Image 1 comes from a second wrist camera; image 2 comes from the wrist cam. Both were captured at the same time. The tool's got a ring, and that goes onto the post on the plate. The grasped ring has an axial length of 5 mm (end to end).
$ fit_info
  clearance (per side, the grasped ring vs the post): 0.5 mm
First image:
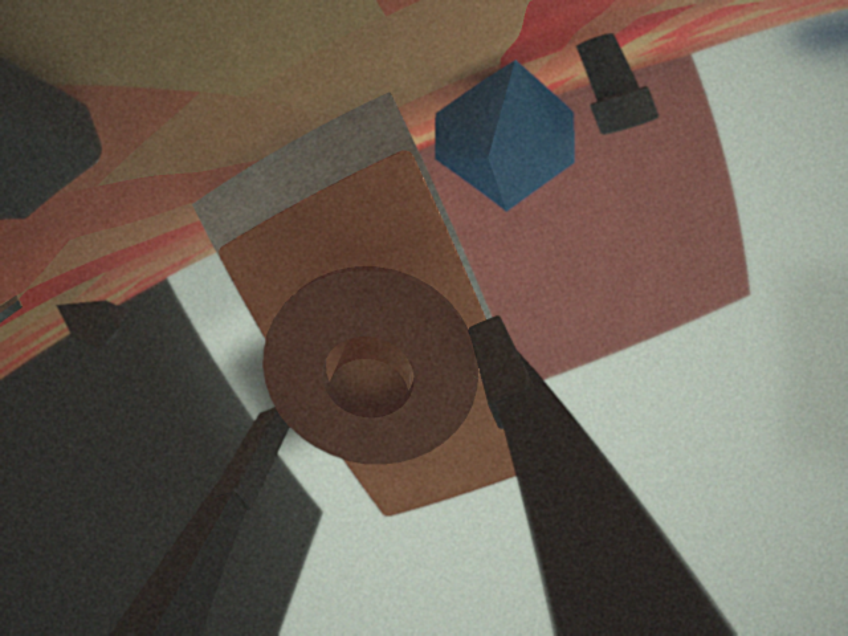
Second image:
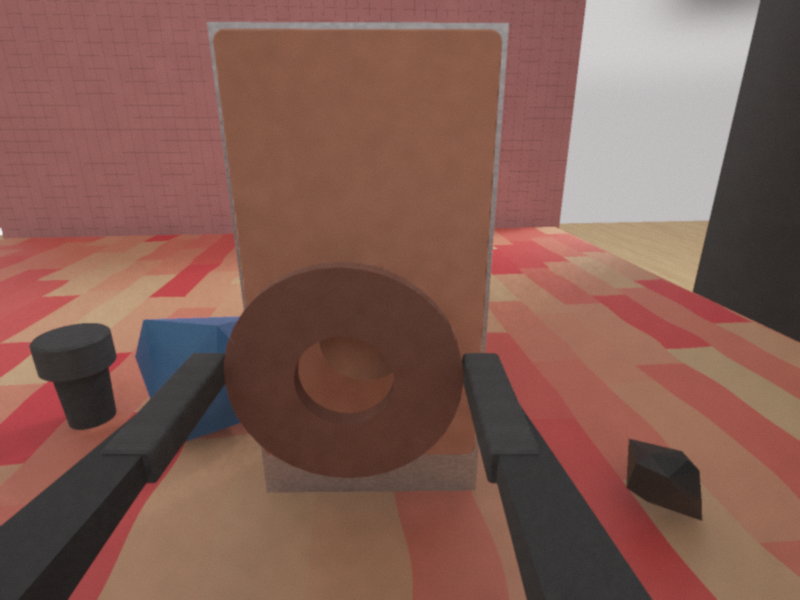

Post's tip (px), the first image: [368, 395]
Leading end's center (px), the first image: [369, 370]
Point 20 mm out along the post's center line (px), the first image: [358, 437]
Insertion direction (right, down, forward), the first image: [0.01, -0.35, 0.94]
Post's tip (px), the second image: [365, 339]
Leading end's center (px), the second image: [346, 372]
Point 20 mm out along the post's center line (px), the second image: [359, 381]
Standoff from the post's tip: 2.2 mm
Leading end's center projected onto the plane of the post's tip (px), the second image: [347, 367]
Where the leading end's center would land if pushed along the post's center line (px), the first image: [370, 366]
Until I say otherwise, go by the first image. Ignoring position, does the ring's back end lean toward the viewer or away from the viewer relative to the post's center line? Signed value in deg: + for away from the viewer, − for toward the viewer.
0
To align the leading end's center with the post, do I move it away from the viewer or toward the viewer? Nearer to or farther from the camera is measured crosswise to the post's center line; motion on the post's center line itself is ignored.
Away
